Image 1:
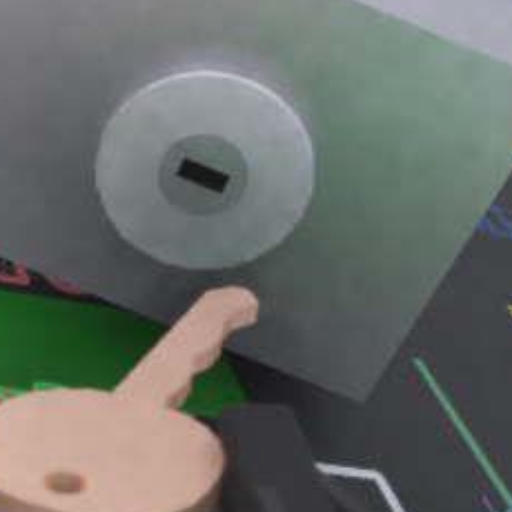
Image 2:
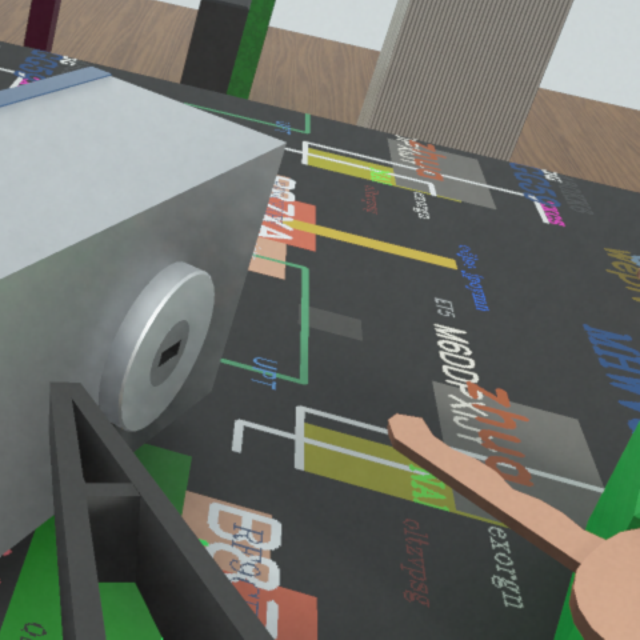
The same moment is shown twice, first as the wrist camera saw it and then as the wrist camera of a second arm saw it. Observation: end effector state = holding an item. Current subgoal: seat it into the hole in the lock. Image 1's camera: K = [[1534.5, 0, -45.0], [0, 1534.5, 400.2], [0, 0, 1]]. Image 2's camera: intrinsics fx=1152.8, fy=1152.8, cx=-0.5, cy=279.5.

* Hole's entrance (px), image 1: [202, 175]
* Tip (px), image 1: [239, 297]
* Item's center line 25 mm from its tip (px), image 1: [165, 382]
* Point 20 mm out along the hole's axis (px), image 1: [195, 244]
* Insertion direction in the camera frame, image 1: [0.18, -0.55, 0.82]
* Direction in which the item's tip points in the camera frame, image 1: [0.45, -0.40, 0.80]
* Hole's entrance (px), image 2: [169, 353]
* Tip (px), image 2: [391, 422]
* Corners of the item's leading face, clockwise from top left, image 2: [388, 419], [396, 414], [395, 424], [386, 430]
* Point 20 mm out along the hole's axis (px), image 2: [278, 407]
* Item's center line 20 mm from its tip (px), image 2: [506, 498]
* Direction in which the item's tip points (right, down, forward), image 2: [-0.57, -0.45, 0.69]
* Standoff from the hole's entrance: 35.8 mm
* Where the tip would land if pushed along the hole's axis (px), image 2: [188, 324]
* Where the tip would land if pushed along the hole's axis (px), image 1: [247, 165]
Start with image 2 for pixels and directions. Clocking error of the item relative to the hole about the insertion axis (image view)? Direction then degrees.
CCW 19.1 deg
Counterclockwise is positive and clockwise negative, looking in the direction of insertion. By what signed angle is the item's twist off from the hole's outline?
+19.1°
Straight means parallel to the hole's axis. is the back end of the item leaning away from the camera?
no
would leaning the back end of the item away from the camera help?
yes
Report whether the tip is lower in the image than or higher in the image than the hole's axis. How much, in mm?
Higher, 5.7 mm
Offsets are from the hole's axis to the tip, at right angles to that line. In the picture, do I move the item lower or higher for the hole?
Move it lower in the picture.
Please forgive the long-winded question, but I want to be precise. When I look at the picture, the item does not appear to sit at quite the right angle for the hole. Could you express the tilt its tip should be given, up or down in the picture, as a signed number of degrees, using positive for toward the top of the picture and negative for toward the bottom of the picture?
-8.0°
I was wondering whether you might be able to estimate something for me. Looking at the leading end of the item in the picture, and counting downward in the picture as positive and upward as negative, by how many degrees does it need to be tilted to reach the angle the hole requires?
+8.0°
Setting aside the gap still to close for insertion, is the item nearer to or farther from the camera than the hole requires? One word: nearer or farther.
farther
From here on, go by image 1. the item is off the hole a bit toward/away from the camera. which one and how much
toward, 1.9 mm
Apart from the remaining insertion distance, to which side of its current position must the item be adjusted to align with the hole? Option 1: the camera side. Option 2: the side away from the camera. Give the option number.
2
